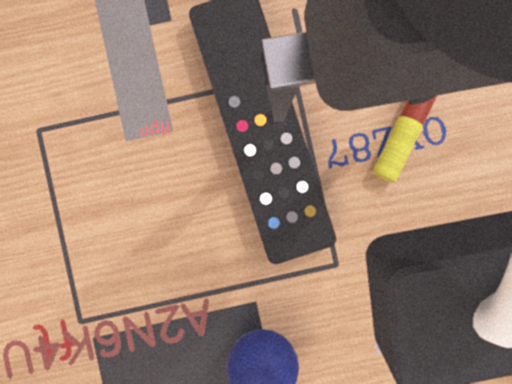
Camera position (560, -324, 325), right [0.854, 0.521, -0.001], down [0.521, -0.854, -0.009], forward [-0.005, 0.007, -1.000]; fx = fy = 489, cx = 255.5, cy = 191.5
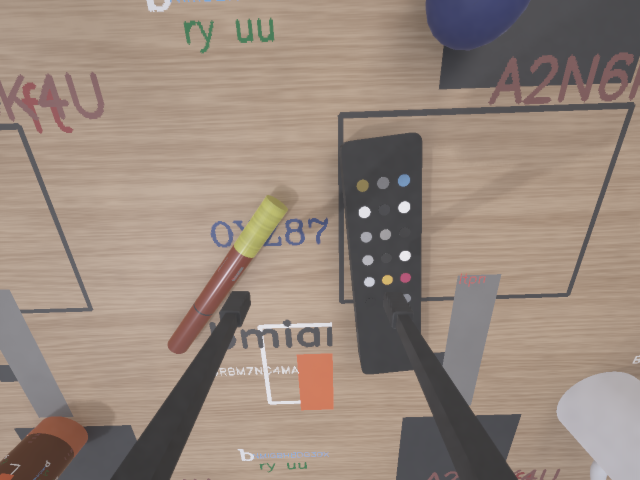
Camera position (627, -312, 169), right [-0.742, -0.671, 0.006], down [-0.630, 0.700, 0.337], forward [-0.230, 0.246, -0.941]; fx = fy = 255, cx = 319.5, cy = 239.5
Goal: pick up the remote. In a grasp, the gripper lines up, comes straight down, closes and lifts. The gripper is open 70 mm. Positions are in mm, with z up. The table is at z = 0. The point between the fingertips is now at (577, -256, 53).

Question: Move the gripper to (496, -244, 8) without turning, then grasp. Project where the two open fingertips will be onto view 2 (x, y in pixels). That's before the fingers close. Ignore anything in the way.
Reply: (340, 337) and (430, 338)

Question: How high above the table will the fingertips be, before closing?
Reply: 8 mm

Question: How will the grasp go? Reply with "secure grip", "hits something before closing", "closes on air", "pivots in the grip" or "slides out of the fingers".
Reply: secure grip

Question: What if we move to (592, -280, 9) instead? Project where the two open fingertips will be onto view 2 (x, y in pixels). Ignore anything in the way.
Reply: (272, 224) and (379, 225)

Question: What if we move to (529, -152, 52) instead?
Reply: (215, 437) and (319, 438)

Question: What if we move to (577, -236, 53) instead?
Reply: (228, 322) and (356, 322)
